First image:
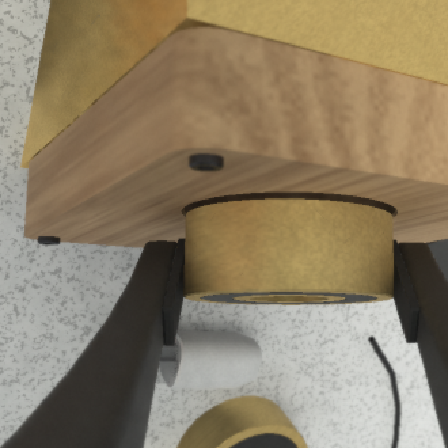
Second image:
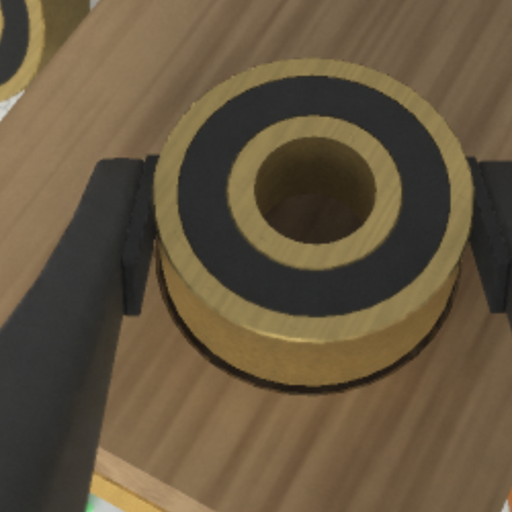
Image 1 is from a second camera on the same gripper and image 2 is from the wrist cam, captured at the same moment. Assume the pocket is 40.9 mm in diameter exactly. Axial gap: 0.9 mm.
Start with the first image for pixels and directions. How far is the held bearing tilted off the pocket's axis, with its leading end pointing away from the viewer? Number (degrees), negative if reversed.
0

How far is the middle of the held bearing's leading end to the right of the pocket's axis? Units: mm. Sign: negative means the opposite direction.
0

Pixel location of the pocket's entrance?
[290, 214]

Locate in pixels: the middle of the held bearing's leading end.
[290, 219]

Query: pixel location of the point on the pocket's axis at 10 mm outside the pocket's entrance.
[290, 265]

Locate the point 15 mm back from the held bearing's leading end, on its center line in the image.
[289, 295]

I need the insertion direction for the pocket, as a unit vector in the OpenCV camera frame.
[-0.01, -0.99, 0.17]

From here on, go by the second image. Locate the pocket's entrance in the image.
[310, 246]

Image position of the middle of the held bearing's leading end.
[311, 243]

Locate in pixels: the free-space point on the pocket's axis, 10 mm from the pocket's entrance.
[312, 213]

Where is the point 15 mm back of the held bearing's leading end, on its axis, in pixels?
[315, 191]

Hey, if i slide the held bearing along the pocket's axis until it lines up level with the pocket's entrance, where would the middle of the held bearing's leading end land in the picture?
[311, 245]

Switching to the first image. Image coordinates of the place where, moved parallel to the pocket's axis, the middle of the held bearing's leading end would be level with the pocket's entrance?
[290, 214]

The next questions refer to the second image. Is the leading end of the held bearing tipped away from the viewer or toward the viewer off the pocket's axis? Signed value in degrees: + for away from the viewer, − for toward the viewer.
0
